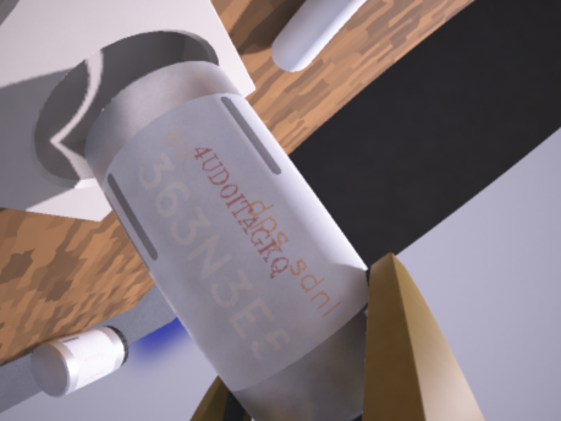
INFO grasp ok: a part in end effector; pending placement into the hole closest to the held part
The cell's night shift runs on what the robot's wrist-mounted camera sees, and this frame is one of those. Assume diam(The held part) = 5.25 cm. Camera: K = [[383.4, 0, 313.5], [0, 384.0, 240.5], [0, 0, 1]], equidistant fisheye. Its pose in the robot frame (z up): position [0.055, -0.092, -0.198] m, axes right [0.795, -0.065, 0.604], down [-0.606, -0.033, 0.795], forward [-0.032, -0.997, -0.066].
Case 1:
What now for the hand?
Tilt the part's rear end 2° toward the viewer, pivoting on its leading end. Shift the part 7.0 mm to the left and 5.9 mm toward the viewer. Then slide it straight in.
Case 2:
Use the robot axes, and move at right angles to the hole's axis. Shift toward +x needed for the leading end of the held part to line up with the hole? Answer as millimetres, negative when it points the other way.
-5.5
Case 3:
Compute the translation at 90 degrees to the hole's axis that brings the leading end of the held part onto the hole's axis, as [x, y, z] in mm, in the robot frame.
[-5.5, 7.2, 0.0]
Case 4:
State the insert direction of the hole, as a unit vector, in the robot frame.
[0.00, 0.00, -1.00]
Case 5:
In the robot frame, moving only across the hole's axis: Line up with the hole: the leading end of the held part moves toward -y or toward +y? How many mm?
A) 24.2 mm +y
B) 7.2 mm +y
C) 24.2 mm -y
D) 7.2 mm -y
B
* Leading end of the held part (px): [156, 118]
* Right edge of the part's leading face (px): [219, 79]
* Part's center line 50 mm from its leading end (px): [239, 246]
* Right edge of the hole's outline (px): [213, 64]
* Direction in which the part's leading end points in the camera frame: [-0.58, -0.82, 0.03]
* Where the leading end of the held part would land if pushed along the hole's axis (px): [153, 113]
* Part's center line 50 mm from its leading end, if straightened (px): [243, 242]
